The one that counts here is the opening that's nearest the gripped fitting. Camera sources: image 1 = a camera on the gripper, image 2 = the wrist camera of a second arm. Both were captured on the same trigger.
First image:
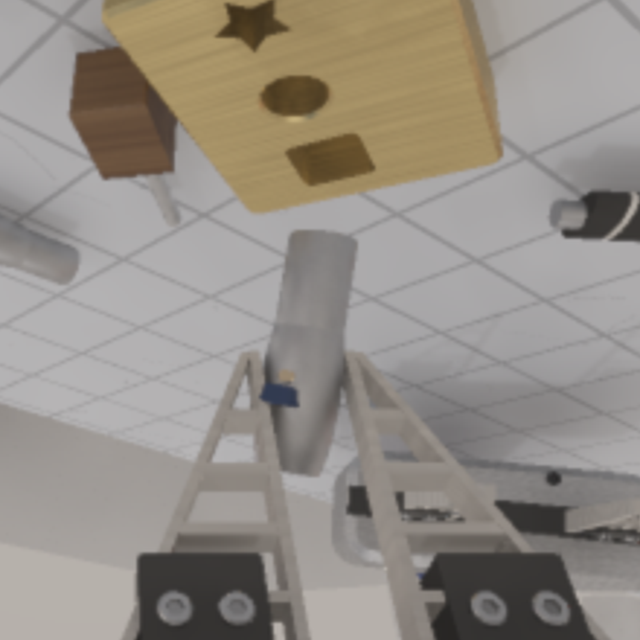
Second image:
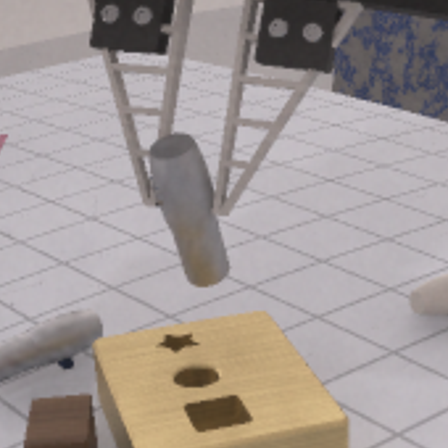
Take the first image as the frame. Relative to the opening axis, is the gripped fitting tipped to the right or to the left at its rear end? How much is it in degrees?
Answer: left, 9.4°
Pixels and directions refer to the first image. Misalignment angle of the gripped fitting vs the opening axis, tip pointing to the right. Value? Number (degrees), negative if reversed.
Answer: 9.4
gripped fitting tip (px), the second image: (208, 272)
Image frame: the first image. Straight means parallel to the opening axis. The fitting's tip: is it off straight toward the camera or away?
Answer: Toward, by 17.6°.
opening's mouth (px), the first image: (295, 99)
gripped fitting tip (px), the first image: (323, 237)
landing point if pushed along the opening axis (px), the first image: (320, 96)
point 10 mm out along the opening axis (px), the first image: (295, 144)
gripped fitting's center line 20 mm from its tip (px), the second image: (190, 211)
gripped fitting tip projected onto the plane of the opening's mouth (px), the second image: (213, 374)
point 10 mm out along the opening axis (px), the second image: (194, 341)
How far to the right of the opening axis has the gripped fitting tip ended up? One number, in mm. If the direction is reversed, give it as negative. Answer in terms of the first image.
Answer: 4.5
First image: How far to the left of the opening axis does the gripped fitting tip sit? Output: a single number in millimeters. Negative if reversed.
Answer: -4.5
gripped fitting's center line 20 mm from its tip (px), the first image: (305, 354)
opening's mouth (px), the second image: (196, 375)
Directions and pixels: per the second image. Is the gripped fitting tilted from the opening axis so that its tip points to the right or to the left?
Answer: right
